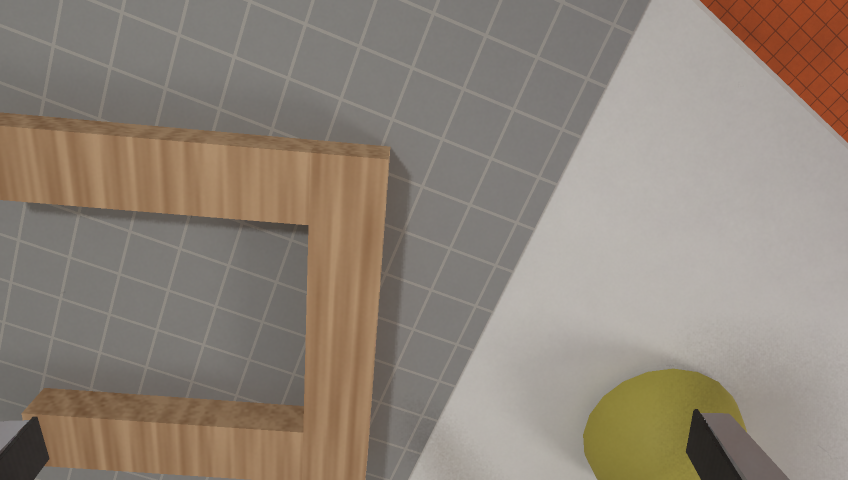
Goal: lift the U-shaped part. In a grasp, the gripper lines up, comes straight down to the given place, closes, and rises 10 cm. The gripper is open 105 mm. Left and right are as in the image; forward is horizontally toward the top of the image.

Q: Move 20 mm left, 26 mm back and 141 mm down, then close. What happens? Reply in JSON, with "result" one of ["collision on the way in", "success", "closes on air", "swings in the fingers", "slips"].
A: {"result": "success"}

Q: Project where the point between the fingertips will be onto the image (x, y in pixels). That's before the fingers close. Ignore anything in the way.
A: (344, 241)

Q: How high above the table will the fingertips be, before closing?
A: 2 mm

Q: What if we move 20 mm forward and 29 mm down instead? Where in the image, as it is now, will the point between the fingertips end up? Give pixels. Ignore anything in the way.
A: (374, 251)
